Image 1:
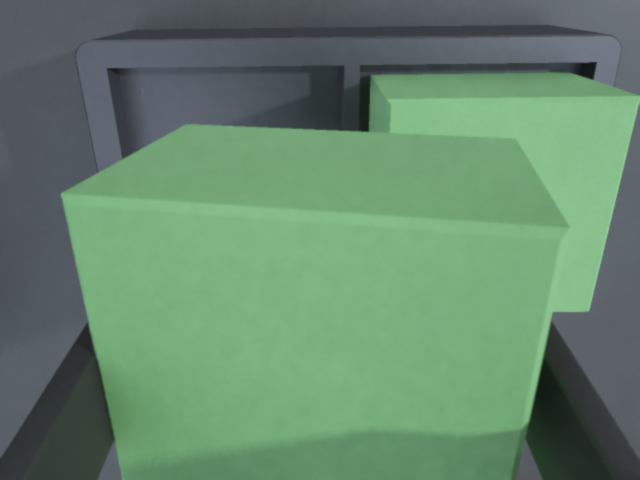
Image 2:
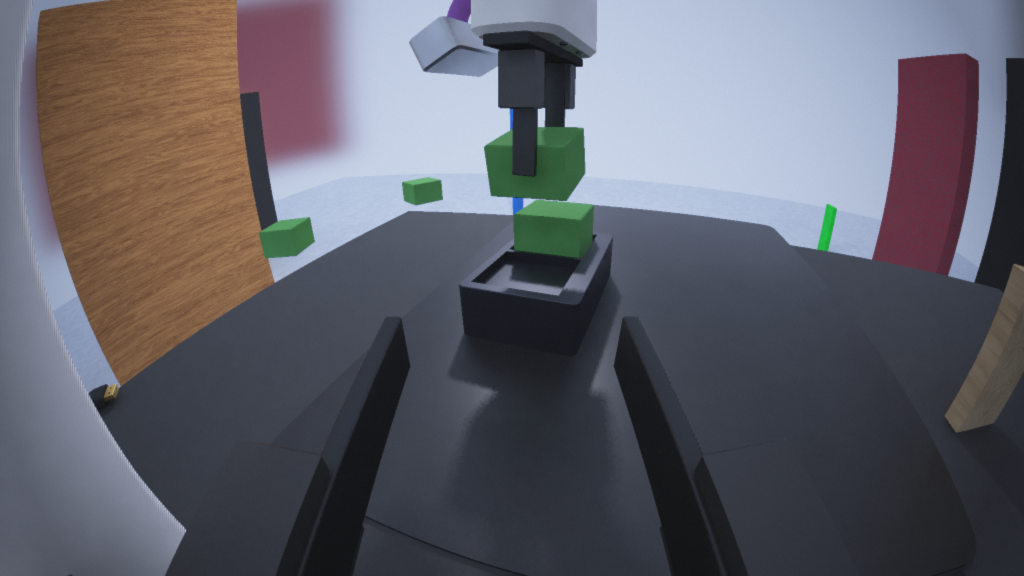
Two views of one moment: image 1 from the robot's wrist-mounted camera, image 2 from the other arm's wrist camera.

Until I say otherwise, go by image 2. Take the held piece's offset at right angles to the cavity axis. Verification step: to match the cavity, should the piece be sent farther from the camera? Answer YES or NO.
NO

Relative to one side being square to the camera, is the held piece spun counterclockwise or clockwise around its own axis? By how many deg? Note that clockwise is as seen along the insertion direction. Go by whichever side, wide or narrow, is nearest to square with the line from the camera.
Clockwise, 20°

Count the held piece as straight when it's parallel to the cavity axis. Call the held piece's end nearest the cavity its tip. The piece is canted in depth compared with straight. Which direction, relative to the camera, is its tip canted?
Away from the camera

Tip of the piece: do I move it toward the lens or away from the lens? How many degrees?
Toward the lens, 10°

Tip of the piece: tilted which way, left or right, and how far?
4° to the right

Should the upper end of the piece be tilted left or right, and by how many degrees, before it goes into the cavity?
Right, 4 degrees

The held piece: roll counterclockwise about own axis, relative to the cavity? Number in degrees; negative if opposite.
-1

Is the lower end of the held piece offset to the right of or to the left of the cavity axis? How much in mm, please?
Right, 7.3 mm

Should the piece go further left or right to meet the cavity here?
left
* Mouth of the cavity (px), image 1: (234, 179)
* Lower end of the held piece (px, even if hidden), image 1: (340, 274)
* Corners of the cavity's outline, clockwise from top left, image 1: (106, 68), (344, 65), (342, 273), (142, 276)
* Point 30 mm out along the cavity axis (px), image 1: (212, 232)
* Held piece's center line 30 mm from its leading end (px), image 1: (300, 408)
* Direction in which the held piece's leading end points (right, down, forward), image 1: [0.18, -0.41, 0.89]
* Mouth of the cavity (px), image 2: (529, 270)
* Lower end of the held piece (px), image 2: (540, 184)
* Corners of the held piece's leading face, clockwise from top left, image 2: (492, 196), (520, 171), (584, 174), (566, 201)
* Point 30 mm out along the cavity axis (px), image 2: (528, 221)
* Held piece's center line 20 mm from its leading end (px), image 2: (538, 153)
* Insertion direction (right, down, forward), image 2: [0.03, 0.90, 0.44]
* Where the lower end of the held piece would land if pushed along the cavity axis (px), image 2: (541, 256)
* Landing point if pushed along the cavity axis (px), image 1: (331, 177)

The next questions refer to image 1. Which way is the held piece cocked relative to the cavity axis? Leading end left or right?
Right
